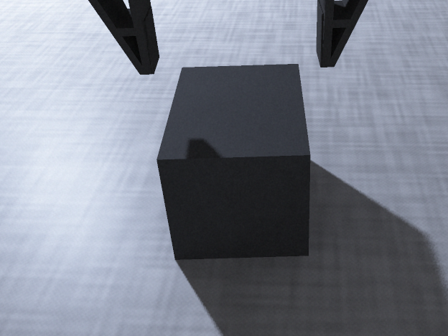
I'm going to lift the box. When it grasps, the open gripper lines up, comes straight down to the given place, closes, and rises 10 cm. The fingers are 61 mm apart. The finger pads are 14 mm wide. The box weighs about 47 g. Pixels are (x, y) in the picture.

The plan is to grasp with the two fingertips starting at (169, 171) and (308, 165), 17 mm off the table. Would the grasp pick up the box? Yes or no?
Yes
